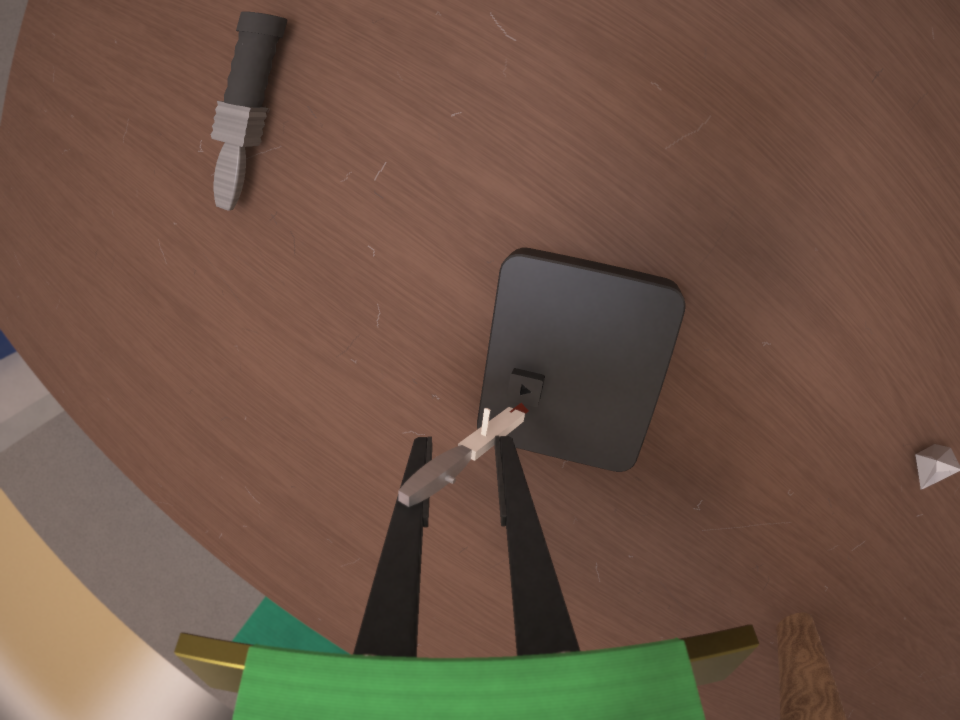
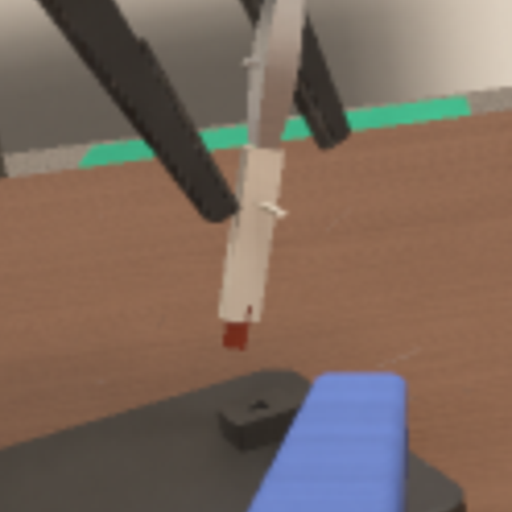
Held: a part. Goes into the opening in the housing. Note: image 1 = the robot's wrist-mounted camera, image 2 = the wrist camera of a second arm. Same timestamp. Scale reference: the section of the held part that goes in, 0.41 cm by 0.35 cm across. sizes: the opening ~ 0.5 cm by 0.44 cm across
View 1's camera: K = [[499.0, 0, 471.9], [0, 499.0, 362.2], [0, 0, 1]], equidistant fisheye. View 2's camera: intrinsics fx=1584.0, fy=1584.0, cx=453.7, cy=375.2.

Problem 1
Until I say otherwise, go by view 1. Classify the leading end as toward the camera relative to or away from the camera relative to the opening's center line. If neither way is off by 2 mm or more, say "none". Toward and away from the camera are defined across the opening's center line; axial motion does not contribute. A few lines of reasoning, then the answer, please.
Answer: View 1: leading end at (523, 408), opening at (524, 390)
View 2: leading end at (234, 347), opening at (257, 406)
Let g be the gap along the axis, d the offset away from view 1's camera, and s the offset to the right in view 1
s ≈ 2.0 mm
In view 1 it looks 6.0 mm out along the axis: 0.48 g + 0.88 d - 0.01 s = 6.0
In view 2 it looks 10.7 mm out along the axis: 0.93 g + 0.36 d - 0.06 s = 10.7
Solving: g = 11.4 mm, d = 0.6 mm
So: none
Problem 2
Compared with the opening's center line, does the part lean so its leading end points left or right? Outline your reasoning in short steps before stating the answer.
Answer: Leading end at (523, 408)
50 mm back along its center line: (435, 475)
If it were straight, that would be at (489, 496)
The difference has a component of 58.8 px left
At about 3.65 px/mm, that's 58.8 / 3.65 = 16.1 mm
Its tail end leans asin(16.1 / 50) = 19° that way, so its leading end points right
So: Right
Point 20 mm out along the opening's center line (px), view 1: (513, 417)
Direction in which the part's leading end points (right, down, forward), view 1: [0.56, -0.30, 0.77]
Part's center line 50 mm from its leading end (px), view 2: (275, 58)
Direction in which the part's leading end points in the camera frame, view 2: [-0.17, 0.96, 0.22]
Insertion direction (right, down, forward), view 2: [0.12, 0.92, 0.37]
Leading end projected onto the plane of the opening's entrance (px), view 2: (246, 407)
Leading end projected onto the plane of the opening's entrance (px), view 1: (528, 393)
